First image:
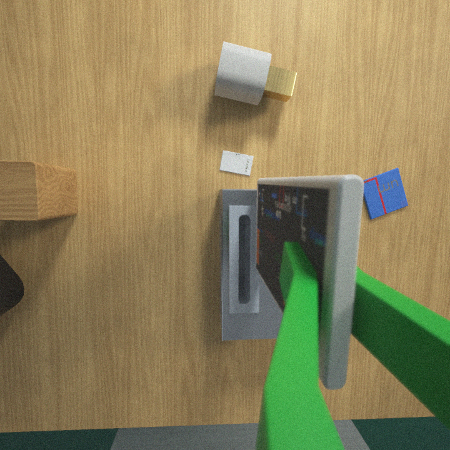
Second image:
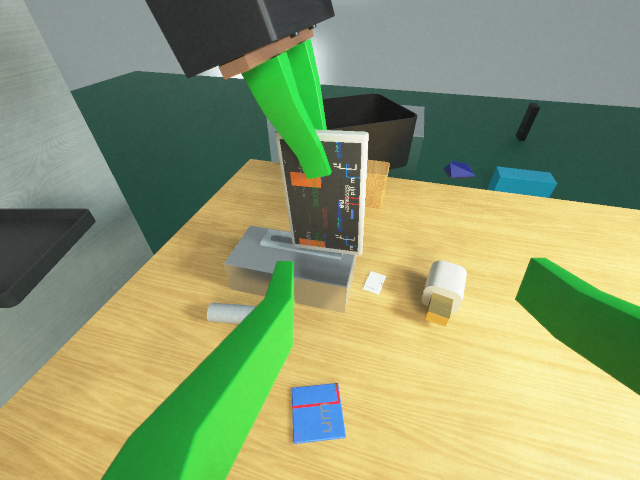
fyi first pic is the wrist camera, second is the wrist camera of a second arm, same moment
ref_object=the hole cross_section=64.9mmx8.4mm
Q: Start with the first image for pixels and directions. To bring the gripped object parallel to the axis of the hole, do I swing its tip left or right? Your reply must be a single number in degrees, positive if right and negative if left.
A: 1
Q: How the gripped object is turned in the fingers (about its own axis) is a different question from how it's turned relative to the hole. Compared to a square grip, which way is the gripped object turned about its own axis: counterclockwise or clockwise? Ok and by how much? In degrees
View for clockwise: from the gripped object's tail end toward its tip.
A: 0 deg
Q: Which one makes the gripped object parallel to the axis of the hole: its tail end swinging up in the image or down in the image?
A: up
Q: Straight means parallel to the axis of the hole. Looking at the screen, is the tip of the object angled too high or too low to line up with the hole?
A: Too high
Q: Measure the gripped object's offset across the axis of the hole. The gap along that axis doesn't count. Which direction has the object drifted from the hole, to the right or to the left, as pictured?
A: It has drifted to the right.
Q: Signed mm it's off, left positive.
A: -10.2 mm
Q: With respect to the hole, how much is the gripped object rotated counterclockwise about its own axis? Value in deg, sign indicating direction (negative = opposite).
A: 0
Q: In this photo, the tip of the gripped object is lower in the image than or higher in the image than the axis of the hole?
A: higher
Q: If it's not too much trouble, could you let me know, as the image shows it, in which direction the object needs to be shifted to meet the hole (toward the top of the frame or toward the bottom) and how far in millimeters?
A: Toward the bottom of the frame, 25.9 mm
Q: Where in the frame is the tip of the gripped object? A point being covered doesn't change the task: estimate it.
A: (261, 225)
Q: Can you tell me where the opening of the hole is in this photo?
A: (244, 260)
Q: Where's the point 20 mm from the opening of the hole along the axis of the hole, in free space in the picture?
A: (248, 268)
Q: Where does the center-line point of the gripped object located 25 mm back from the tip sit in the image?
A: (270, 232)
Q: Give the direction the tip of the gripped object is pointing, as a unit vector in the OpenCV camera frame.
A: [-0.08, -0.17, 0.98]
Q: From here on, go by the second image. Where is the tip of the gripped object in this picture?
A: (326, 249)
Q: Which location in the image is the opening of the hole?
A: (302, 242)
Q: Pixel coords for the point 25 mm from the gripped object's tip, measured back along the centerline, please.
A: (325, 227)
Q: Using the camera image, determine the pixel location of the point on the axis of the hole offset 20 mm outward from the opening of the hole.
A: (301, 226)
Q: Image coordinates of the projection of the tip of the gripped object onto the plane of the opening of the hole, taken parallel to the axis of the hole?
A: (326, 254)
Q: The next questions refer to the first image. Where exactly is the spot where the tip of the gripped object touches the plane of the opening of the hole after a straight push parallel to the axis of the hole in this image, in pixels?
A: (259, 224)
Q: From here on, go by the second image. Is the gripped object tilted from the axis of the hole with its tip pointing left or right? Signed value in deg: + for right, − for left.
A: 3
